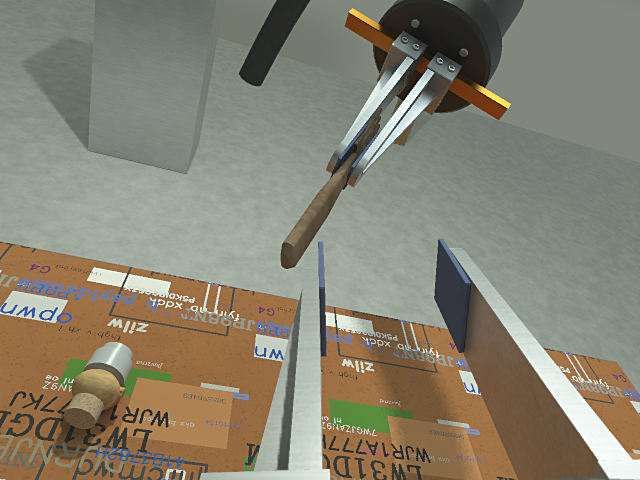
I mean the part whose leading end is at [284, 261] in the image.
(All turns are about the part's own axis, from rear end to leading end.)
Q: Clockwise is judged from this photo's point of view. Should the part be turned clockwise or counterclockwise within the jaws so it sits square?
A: clockwise

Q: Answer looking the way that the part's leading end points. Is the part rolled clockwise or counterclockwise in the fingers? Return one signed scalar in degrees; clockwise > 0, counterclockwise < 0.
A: +17

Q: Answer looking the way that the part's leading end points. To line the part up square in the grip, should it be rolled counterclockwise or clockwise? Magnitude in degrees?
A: 17 degrees counterclockwise
